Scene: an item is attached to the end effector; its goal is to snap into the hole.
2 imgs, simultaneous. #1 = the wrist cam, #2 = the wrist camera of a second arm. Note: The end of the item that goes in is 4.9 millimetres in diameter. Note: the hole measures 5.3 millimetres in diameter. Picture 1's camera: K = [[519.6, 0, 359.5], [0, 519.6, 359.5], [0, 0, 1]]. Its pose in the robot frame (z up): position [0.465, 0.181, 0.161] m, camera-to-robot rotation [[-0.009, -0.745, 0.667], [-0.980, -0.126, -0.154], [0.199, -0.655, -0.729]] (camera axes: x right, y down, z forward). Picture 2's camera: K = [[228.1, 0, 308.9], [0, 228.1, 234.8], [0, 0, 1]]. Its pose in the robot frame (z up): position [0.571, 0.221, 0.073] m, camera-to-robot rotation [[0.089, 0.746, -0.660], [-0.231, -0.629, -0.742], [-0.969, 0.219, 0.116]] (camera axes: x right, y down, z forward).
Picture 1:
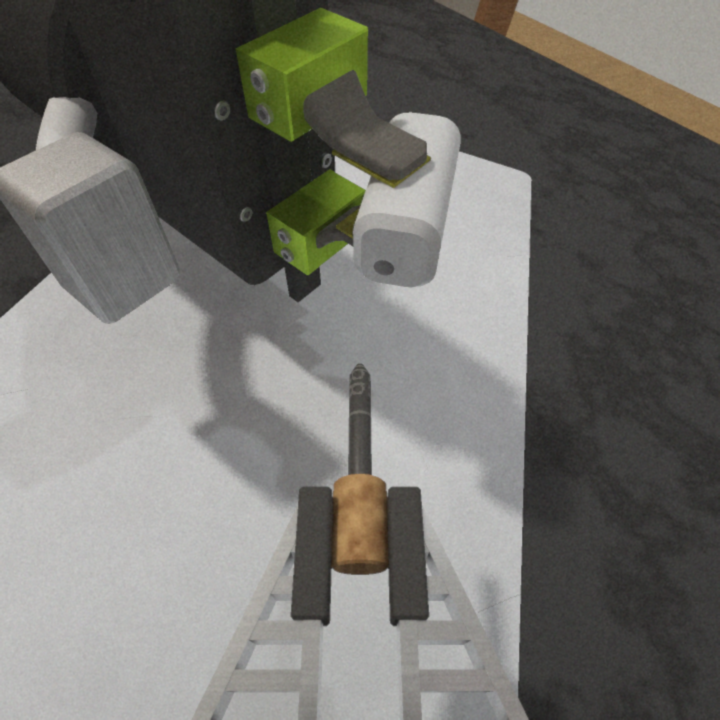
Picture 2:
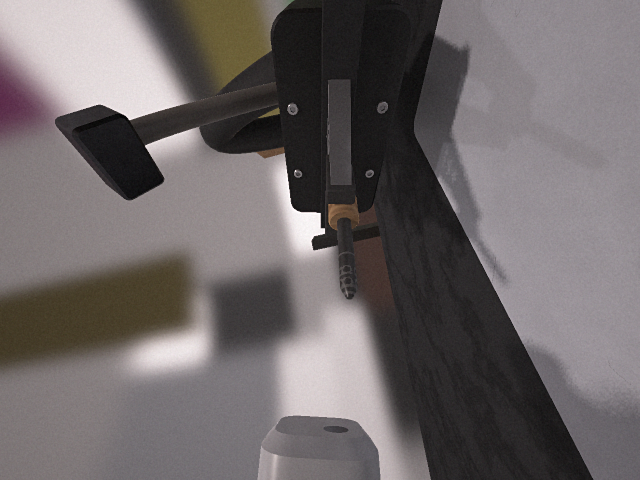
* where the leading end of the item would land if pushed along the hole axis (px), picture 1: (382, 279)
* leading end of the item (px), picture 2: (349, 298)
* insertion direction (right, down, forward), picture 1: [0.22, -0.81, 0.55]
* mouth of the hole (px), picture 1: (383, 267)
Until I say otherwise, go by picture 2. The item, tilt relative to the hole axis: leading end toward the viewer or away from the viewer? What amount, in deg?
toward, 12.4°
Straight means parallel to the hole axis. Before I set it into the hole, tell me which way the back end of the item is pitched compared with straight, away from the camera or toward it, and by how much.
Away from the camera by 12.4°
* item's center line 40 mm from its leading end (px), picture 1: (359, 543)
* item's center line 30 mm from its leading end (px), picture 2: (343, 218)
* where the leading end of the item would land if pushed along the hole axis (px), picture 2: (355, 430)
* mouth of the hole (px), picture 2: (335, 429)
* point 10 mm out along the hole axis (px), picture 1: (376, 297)
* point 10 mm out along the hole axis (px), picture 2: (335, 374)
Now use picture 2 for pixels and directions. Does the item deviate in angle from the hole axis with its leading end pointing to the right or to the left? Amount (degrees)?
right, 1.2°
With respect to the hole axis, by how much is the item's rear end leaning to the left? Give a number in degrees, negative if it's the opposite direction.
1.2
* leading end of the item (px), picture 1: (359, 365)
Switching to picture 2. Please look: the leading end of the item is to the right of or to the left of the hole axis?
right
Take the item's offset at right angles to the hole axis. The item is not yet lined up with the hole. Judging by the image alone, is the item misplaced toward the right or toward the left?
Toward the right
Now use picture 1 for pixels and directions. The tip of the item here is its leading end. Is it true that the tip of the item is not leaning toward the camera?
Yes
